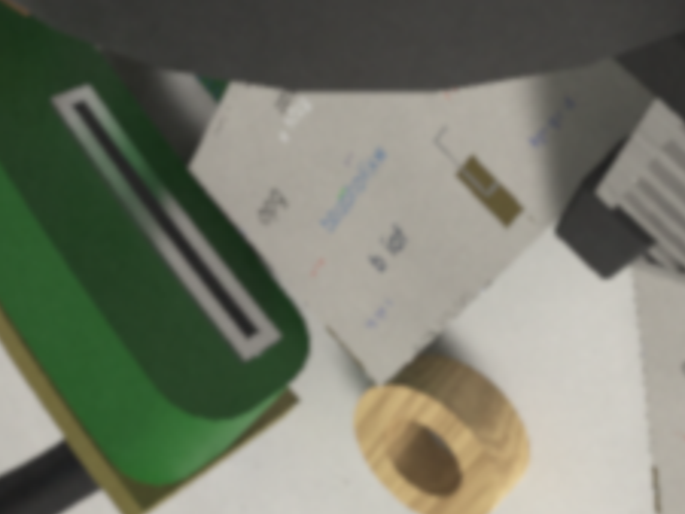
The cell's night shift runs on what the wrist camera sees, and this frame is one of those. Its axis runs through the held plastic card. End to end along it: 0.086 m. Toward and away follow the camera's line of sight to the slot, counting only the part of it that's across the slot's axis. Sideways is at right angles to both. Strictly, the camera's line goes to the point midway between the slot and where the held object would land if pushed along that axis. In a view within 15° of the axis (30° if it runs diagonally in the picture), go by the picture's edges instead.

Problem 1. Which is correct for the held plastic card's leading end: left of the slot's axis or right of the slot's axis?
right
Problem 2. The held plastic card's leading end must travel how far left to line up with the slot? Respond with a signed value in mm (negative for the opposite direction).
24.7
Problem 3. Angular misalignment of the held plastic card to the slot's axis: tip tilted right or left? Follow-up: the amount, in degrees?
right, 0.9 degrees
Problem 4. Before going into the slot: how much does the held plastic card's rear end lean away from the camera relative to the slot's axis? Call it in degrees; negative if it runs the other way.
0.4
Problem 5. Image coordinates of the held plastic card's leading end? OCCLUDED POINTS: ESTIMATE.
[281, 275]
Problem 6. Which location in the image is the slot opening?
[159, 214]
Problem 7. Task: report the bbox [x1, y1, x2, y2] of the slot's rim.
[70, 99, 260, 340]
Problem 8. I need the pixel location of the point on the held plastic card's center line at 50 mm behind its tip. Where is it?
[405, 101]
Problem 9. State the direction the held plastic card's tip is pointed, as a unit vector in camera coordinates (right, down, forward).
[-0.43, 0.66, 0.62]
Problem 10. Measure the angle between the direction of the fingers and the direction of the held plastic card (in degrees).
39.2 degrees
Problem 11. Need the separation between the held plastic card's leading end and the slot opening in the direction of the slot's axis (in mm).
2.0 mm
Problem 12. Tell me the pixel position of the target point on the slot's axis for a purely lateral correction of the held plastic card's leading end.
[162, 208]
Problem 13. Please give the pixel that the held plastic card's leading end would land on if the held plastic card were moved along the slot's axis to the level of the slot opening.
[277, 280]
